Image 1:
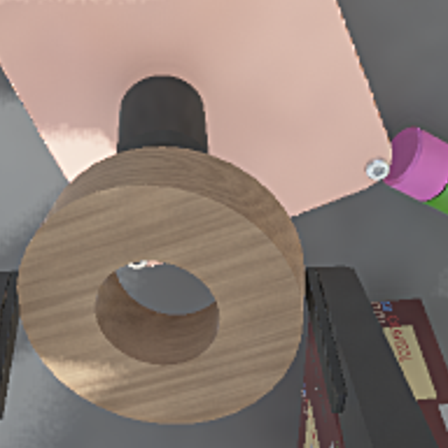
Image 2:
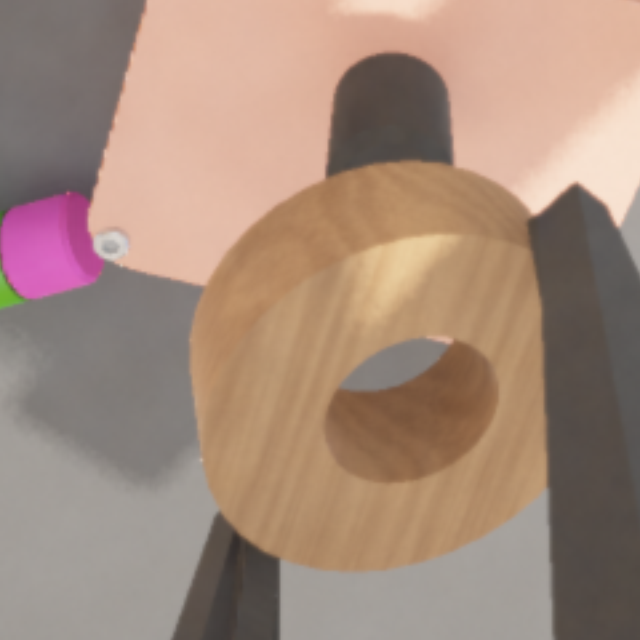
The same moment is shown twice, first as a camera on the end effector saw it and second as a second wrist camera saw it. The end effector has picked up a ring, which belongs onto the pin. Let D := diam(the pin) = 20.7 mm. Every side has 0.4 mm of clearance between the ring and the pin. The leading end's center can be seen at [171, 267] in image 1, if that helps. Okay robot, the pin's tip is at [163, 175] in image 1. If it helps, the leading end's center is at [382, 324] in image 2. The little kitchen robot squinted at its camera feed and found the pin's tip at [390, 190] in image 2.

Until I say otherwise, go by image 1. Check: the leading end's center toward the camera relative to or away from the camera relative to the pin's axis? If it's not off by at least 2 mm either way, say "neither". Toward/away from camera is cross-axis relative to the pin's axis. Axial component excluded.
neither
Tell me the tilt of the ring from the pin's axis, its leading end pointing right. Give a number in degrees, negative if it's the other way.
+9
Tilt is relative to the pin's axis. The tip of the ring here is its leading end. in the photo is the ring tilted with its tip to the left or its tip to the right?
right
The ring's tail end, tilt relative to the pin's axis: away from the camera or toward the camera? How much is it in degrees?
toward, 10°
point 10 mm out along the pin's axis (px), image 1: [163, 201]
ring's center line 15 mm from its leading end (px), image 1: [158, 309]
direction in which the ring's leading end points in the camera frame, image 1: [0.08, -0.22, 0.97]
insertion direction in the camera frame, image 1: [-0.08, -0.39, 0.92]
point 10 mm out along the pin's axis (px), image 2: [390, 227]
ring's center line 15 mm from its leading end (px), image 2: [410, 402]
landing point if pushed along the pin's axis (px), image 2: [384, 193]
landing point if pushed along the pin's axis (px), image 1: [168, 176]
